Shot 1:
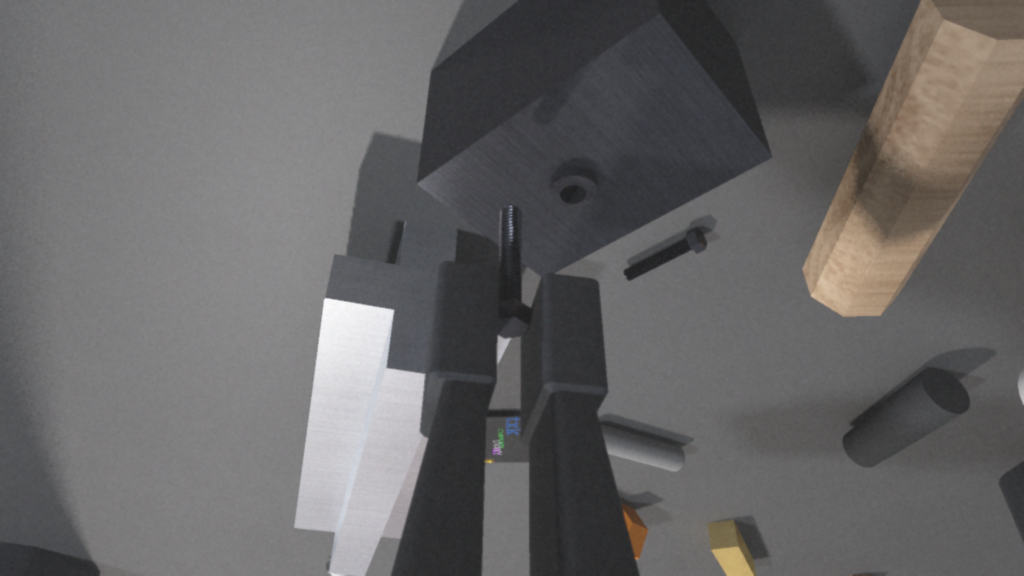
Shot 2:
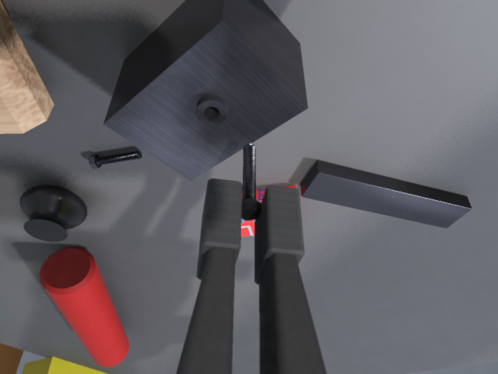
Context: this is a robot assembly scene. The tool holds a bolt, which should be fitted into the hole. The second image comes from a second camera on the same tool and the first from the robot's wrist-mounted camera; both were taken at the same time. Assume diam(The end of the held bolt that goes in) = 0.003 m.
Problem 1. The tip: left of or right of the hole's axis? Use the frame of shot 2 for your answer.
Right
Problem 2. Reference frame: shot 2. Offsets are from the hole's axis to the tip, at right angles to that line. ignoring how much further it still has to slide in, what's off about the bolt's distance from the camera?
it's too far
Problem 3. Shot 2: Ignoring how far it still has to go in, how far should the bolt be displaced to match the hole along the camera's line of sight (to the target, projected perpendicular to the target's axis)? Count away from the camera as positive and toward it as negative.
-3 mm
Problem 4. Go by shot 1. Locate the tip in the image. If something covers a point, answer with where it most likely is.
(510, 211)
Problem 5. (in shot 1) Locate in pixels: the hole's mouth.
(573, 194)
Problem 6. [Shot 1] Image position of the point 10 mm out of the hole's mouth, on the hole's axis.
(576, 246)
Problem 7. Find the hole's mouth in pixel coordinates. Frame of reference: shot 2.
(211, 112)
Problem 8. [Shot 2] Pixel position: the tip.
(249, 147)
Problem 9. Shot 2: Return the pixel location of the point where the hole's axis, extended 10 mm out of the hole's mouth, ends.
(209, 143)
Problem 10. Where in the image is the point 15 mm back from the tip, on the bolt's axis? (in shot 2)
(249, 198)
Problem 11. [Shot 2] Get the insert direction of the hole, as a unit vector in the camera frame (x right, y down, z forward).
[0.01, -0.79, 0.62]
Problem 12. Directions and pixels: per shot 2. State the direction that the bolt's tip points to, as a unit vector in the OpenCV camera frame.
[0.01, -0.79, 0.61]
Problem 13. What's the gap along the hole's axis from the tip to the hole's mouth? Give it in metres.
0.007 m
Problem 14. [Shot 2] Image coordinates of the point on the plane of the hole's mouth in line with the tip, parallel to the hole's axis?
(249, 125)
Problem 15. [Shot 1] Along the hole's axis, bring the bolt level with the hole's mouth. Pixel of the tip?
(511, 173)
